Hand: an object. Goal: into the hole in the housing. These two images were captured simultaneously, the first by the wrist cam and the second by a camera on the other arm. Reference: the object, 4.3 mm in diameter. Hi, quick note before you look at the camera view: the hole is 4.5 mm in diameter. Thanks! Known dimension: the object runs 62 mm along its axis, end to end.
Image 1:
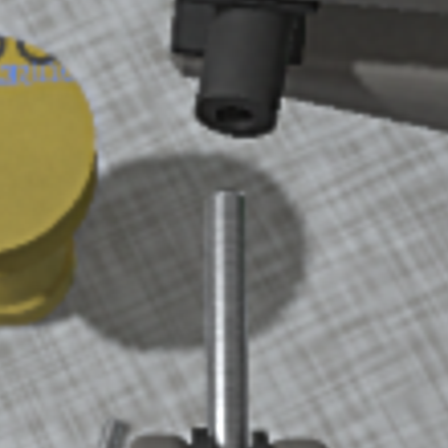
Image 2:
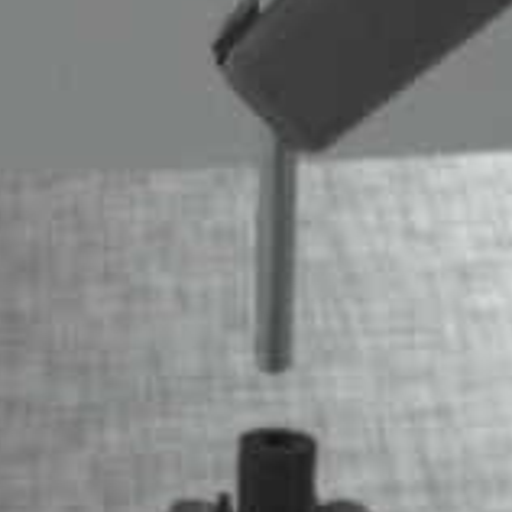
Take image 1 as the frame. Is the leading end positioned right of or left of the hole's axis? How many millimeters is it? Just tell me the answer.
0.6 mm right
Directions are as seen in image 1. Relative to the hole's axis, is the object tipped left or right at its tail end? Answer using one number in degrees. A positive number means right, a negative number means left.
10
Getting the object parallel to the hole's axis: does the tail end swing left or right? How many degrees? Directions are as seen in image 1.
10° left
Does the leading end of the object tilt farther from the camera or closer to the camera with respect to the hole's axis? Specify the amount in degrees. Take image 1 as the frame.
2° closer
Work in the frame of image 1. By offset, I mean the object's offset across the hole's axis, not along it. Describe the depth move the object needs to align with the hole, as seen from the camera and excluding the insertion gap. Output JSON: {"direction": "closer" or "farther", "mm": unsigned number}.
{"direction": "closer", "mm": 0.8}
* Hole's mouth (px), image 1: (235, 117)
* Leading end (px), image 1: (226, 193)
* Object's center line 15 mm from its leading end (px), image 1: (226, 328)
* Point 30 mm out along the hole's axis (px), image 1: (186, 376)
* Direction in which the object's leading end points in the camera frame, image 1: [0.03, -0.94, 0.34]
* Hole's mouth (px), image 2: (277, 440)
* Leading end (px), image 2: (273, 369)
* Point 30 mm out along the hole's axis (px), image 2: (287, 178)
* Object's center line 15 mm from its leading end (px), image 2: (276, 243)
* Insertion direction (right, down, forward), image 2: [0.00, 0.96, 0.28]
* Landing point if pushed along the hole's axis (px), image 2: (271, 442)
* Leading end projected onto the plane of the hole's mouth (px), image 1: (239, 121)
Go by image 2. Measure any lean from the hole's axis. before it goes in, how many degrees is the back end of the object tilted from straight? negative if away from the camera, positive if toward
+10°
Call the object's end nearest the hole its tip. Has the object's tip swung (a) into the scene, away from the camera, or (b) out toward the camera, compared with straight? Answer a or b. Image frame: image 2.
a
